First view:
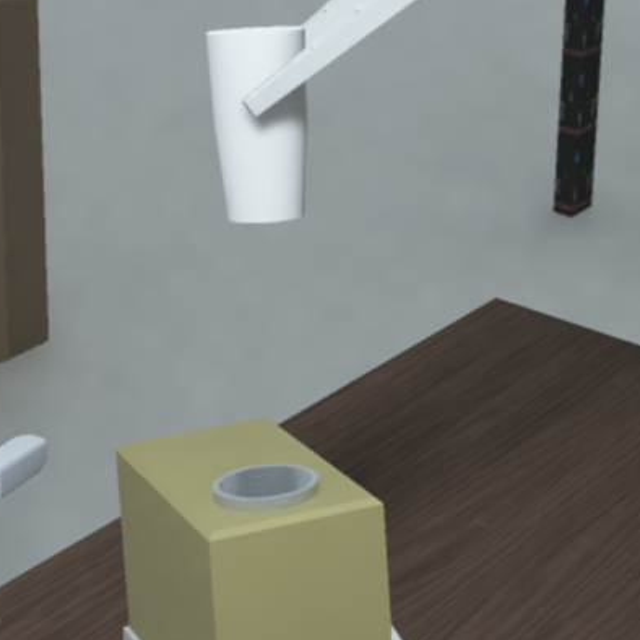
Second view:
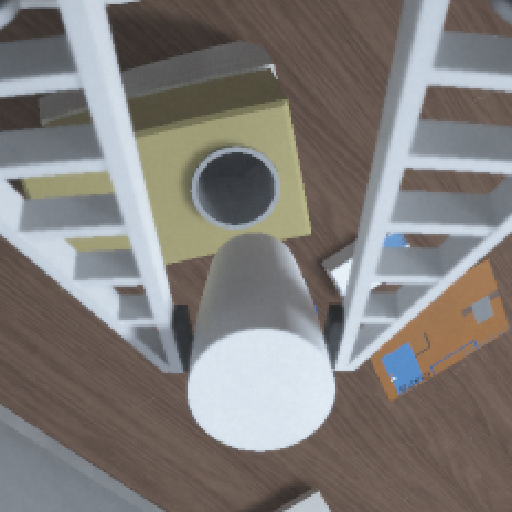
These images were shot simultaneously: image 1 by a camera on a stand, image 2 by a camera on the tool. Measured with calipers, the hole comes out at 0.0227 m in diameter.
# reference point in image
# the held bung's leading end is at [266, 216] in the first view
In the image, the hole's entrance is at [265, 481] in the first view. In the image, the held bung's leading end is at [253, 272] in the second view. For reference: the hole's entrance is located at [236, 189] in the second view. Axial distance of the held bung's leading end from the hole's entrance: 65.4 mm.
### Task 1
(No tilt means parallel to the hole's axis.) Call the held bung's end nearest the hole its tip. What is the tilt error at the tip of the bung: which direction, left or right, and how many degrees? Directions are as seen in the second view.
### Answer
Right, 2.4°
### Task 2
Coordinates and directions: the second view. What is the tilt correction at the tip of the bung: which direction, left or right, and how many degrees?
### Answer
Left, 2.4°
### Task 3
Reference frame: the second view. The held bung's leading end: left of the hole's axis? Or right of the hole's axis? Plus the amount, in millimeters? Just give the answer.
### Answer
Right, 1.0 mm
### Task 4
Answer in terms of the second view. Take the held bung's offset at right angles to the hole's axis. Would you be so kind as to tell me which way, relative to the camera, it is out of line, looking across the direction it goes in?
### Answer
Toward the camera
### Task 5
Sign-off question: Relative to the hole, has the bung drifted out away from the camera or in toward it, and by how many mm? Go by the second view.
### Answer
In toward the camera, 4.7 mm
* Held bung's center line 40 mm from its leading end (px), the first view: [256, 50]
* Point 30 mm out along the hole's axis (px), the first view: [256, 362]
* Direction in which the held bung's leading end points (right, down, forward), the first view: [0.05, 1.00, 0.08]
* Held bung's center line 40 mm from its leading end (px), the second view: [260, 376]
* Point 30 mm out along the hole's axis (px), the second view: [242, 228]
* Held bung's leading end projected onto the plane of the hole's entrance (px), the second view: [236, 173]
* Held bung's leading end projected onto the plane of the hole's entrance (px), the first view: [284, 479]
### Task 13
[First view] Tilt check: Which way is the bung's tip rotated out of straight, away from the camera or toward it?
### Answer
The tip is rotated 2.7° toward the camera.
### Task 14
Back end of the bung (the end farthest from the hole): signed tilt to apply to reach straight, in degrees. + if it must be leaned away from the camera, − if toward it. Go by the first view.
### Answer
-2.7°
